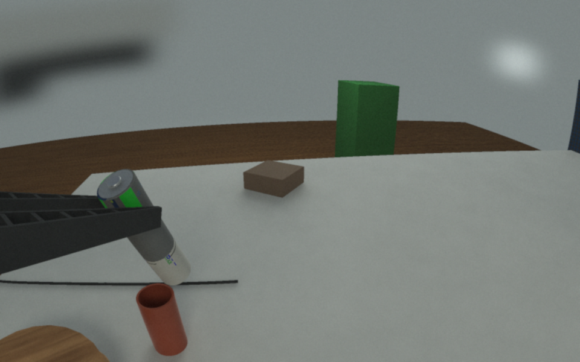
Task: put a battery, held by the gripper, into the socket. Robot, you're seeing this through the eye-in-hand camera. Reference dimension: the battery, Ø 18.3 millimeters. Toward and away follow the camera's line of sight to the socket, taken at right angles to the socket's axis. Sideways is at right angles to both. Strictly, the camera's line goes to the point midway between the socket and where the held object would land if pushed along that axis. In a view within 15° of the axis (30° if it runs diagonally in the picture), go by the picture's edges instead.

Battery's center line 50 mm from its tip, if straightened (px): [159, 184]
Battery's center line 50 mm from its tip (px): [131, 208]
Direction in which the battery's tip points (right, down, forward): [0.13, 0.73, 0.67]
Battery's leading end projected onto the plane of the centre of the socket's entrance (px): [178, 282]
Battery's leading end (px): [175, 271]
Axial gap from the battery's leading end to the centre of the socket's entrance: 7.7 mm
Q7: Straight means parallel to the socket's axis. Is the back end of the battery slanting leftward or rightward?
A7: It slants leftward.
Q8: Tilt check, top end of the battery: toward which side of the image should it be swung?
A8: Right
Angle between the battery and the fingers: 48.4°
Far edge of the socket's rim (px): [152, 285]
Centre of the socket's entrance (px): [154, 295]
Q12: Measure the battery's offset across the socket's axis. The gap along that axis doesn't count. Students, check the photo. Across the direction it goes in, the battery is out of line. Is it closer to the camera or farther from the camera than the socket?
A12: Farther
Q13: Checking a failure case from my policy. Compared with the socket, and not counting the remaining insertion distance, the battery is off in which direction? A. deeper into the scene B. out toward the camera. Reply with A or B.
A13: A
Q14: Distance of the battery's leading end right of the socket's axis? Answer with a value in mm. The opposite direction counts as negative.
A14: 14.6
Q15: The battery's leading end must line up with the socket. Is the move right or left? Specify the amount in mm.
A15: Left, 14.6 mm
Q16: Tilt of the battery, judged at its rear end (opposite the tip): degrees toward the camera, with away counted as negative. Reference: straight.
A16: 15.3°
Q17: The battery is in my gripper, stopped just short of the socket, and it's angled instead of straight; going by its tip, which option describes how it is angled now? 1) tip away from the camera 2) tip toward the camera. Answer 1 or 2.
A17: 1
